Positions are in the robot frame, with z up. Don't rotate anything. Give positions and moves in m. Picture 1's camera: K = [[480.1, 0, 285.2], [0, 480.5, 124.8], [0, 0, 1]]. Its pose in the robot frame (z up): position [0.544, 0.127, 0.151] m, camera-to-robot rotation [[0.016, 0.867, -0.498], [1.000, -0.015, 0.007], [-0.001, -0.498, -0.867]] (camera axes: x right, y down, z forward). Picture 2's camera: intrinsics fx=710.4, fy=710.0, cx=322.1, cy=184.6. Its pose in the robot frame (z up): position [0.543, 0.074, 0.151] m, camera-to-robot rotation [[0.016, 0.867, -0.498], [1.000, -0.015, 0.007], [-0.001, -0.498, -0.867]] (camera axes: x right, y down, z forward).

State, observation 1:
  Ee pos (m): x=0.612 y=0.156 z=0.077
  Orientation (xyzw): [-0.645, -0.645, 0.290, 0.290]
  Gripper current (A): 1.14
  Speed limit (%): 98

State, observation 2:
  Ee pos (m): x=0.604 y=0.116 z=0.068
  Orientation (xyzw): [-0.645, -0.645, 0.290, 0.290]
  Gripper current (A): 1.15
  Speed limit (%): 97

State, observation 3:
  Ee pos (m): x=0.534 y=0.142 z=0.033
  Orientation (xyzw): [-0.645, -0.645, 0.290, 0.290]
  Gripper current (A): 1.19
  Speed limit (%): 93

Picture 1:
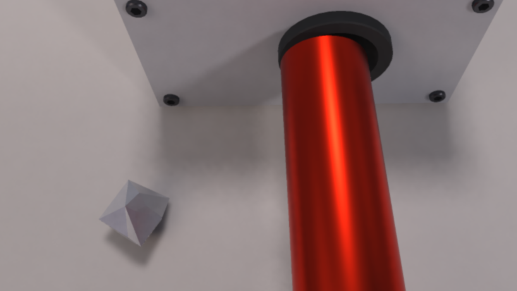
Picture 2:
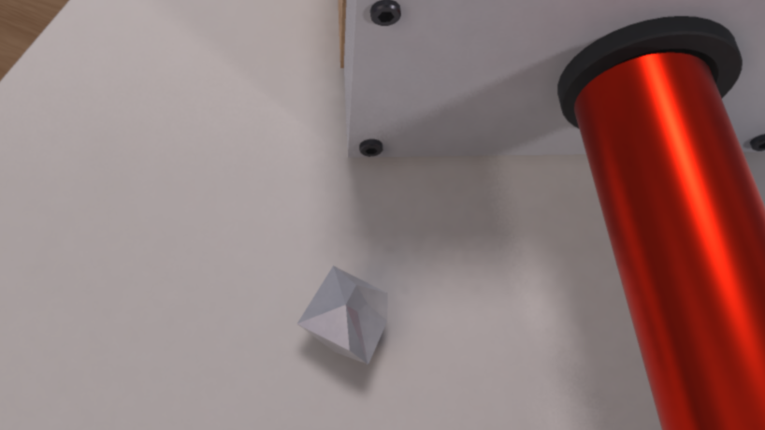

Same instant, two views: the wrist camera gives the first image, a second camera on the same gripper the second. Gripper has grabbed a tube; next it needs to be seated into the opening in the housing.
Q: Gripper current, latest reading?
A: 1.19 A
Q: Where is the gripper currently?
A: x=0.534 y=0.142 z=0.033
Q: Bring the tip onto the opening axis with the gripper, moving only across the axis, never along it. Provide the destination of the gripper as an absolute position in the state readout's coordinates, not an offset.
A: x=0.534 y=0.146 z=0.029
